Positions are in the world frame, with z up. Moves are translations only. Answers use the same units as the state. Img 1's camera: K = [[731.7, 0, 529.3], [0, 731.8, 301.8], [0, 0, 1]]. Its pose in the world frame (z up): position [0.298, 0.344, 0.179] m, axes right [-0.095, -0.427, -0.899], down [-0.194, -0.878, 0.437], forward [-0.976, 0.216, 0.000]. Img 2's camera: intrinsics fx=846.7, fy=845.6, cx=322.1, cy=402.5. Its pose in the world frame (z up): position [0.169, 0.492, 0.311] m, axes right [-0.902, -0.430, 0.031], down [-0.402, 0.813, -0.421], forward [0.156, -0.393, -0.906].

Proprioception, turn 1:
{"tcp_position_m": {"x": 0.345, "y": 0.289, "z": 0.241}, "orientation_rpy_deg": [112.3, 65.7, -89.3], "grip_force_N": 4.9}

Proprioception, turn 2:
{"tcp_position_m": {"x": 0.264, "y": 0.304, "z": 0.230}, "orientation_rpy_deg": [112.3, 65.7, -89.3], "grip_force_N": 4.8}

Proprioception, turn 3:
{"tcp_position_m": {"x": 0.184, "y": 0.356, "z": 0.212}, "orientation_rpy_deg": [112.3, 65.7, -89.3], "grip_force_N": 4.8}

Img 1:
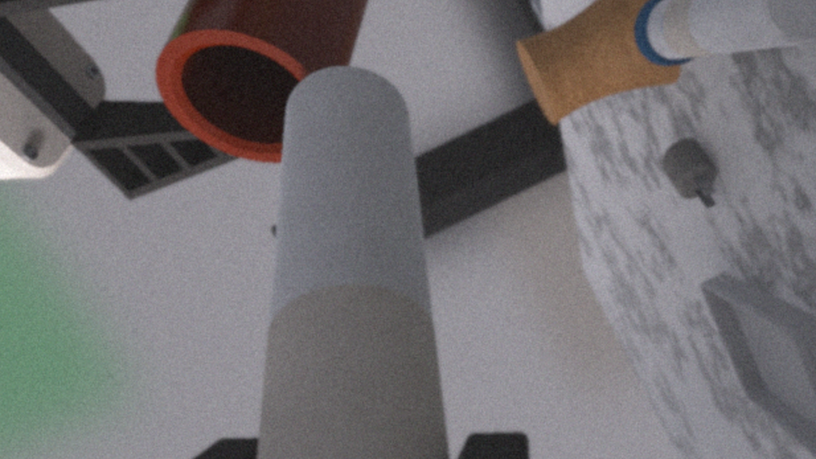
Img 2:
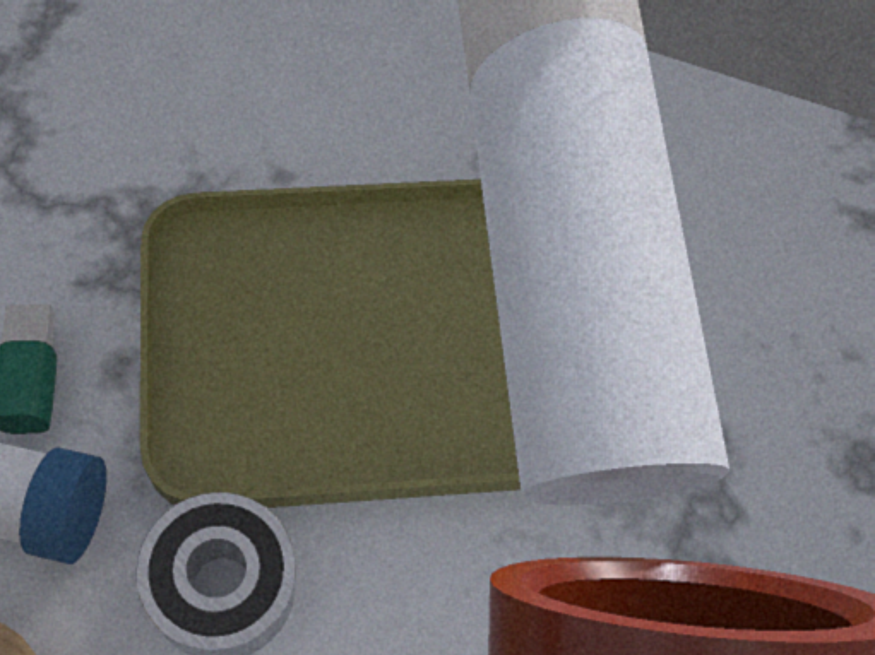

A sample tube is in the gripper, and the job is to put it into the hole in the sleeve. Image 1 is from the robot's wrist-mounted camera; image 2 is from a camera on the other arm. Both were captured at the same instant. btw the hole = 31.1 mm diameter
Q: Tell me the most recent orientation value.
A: [112.3, 65.7, -89.3]
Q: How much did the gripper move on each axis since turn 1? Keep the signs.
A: {"x": -0.161, "y": 0.067, "z": -0.029}
